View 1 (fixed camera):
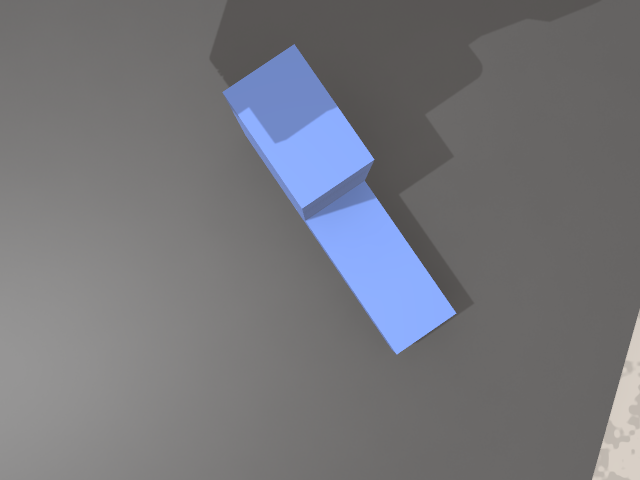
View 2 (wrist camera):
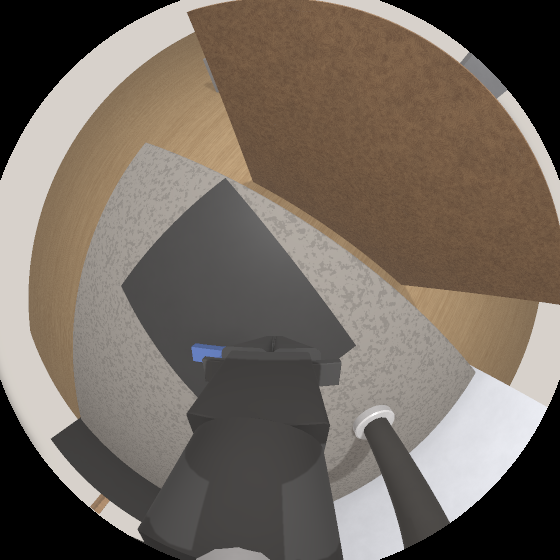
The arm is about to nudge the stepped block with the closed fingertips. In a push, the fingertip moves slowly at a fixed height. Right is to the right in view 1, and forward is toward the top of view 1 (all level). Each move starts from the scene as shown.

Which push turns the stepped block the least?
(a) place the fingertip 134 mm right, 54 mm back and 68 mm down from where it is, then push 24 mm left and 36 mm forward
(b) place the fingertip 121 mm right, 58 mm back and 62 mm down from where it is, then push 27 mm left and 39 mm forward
(b)
